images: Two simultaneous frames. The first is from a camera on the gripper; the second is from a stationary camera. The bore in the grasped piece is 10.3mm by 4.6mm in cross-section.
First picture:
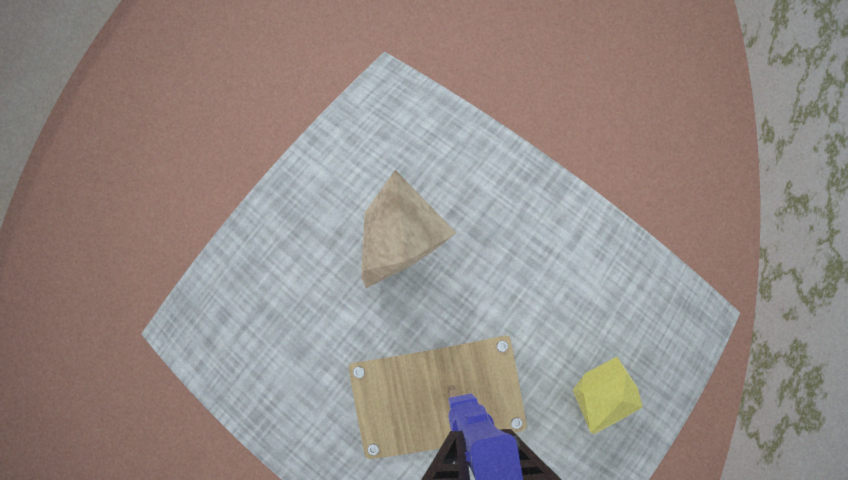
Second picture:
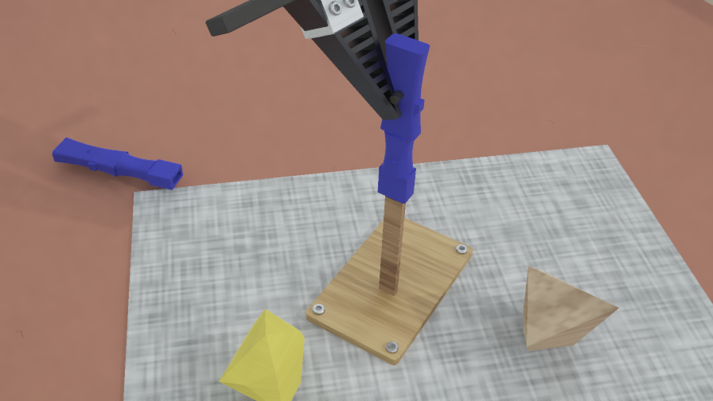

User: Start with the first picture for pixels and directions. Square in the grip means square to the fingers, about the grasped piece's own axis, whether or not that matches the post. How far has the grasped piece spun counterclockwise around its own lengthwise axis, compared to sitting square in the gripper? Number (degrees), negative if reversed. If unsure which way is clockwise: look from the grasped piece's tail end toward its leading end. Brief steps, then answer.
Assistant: Across its leading end, its midline runs from (451, 416) to (475, 411)
Square in the fingers, that would run from (451, 414) to (475, 413)
So it's rolled about 10° counterclockwise
Answer: +10
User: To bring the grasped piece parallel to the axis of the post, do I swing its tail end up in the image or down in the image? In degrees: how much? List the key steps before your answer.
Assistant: Leading end at (463, 414)
50 mm back along its center line: (479, 443)
If it were straight, that would be at (480, 443)
The difference has a component of 0.4 px down in the image
At about 3.65 px/mm, that's 0.4 / 3.65 = 0.1 mm
Its tail end leans asin(0.1 / 50) = 0° that way
Answer: 0°
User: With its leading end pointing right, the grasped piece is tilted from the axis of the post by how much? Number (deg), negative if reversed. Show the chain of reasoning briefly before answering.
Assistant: Leading end at (463, 414)
50 mm back along its center line: (479, 443)
If it were straight, that would be at (480, 443)
The difference has a component of 0.3 px left
At about 3.86 px/mm, that's 0.3 / 3.86 = 0.1 mm
Its tail end leans asin(0.1 / 50) = 0° that way
Answer: 0
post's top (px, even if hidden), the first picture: (462, 412)
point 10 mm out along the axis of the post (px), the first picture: (464, 416)
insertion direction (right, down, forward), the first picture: [0.01, 0.25, 0.97]
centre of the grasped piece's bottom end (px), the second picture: (395, 193)
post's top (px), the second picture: (395, 197)
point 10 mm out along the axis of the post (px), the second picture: (396, 181)
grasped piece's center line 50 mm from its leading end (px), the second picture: (402, 106)
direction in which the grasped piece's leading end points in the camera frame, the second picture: [-0.02, 0.73, 0.68]
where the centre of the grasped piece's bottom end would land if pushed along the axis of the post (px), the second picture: (395, 197)
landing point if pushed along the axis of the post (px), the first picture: (463, 413)
